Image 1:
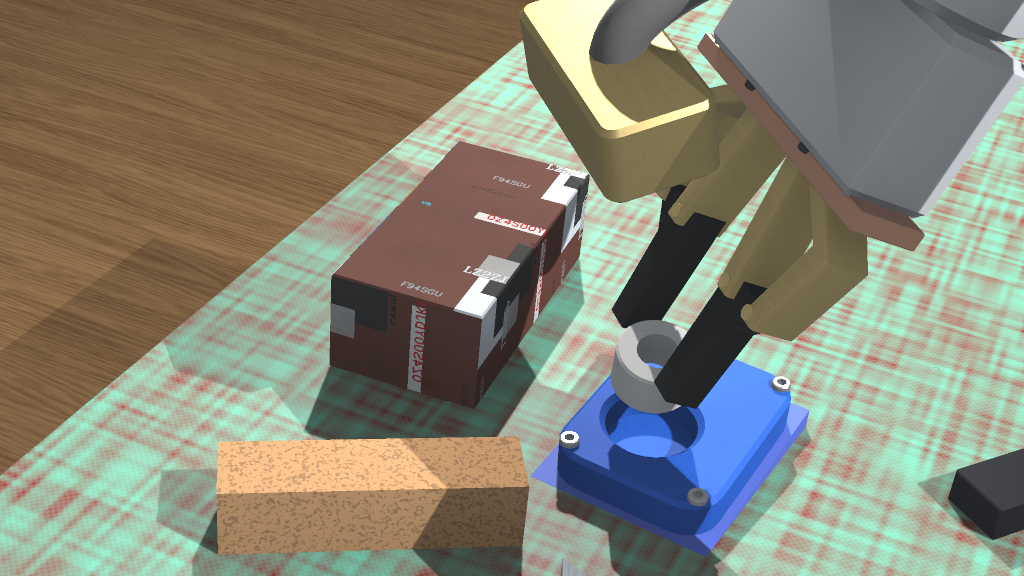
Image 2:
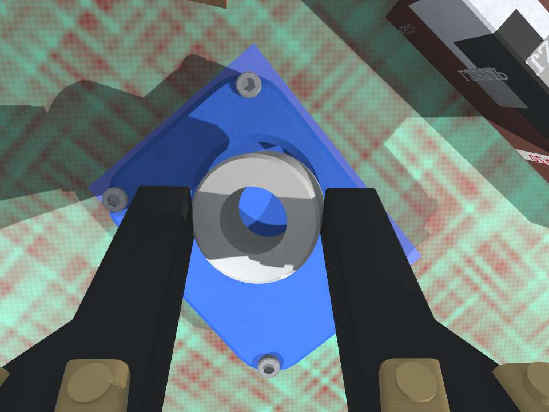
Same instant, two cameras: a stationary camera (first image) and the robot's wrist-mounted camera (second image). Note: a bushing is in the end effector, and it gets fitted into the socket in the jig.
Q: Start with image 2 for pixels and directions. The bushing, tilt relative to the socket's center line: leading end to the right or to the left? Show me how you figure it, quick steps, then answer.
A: Leading end at (267, 208)
10 mm back along its center line: (258, 216)
If it were straight, that would be at (268, 217)
The difference has a component of 10.2 px to the left
At about 4.97 px/mm, that's 10.2 / 4.97 = 2.1 mm
Its rear end leans asin(2.1 / 10) = 12° that way, so its leading end points to the right
Answer: Right

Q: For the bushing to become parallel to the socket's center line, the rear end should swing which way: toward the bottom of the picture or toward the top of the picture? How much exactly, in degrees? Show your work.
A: Leading end at (267, 208)
10 mm back along its center line: (258, 216)
If it were straight, that would be at (268, 217)
The difference has a component of 1.2 px toward the top of the picture
At about 4.86 px/mm, that's 1.2 / 4.86 = 0.2 mm
Its rear end leans asin(0.2 / 10) = 1° that way, so its leading end points toward the bottom of the picture
Answer: Down, 1 degree

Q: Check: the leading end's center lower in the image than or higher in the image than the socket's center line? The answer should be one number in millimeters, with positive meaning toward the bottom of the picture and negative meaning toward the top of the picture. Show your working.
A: Leading end at (267, 208), socket at (256, 199)
Gap along the axis ≈ 14.9 mm
Pushed straight in, it lands at (266, 197)
Its miss has a component of 2.3 px toward the top of the picture
Scale that way ≈ 3.83 px/mm
Offset = 2.3 / 3.83 = 0.6 mm
Answer: -0.6
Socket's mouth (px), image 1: (652, 420)
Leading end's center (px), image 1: (651, 379)
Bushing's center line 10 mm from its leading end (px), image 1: (656, 360)
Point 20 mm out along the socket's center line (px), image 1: (657, 372)
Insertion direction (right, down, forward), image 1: [-0.03, 0.79, 0.61]
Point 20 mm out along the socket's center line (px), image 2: (255, 215)
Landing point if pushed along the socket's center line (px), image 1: (647, 415)

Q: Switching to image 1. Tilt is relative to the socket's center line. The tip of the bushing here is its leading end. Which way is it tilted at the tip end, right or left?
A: left

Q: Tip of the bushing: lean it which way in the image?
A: Right

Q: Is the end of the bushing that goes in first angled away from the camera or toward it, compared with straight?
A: away
